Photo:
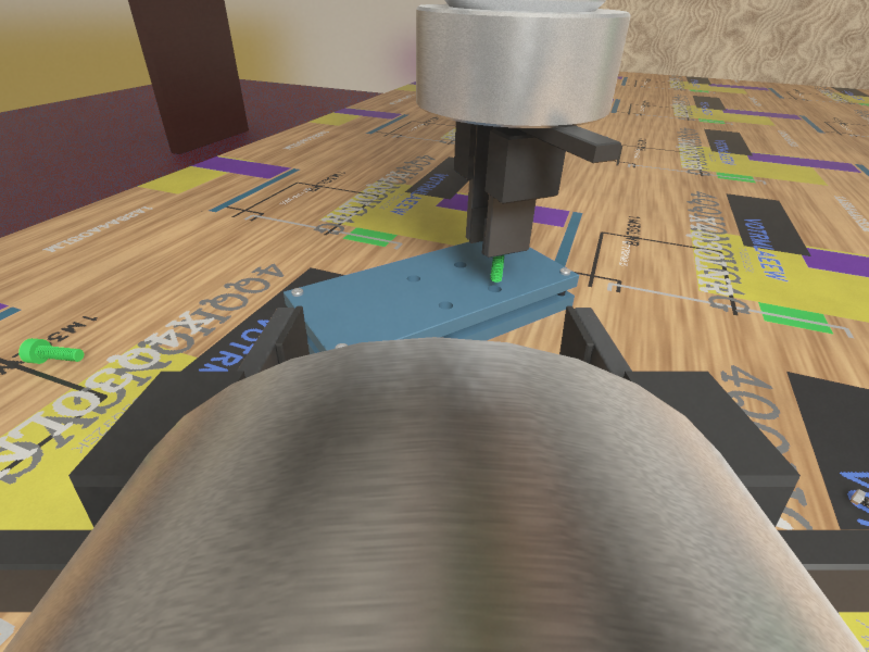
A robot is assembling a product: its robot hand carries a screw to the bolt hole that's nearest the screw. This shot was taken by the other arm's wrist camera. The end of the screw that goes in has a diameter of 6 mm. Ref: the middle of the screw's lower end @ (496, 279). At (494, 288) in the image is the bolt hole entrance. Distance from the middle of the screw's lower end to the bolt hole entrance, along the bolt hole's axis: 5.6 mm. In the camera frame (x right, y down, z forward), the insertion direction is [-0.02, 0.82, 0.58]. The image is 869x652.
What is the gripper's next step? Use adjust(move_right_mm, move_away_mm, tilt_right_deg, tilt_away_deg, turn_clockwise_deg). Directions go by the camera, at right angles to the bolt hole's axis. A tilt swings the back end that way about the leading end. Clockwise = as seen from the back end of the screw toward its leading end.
adjust(-0.2, -0.1, 0, 0, 0)
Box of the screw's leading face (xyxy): [490, 276, 501, 282]
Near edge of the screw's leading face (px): (495, 282)
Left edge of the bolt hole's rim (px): (487, 288)
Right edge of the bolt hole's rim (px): (501, 289)
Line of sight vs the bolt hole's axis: 59.6°
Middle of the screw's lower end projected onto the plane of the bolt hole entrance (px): (495, 288)
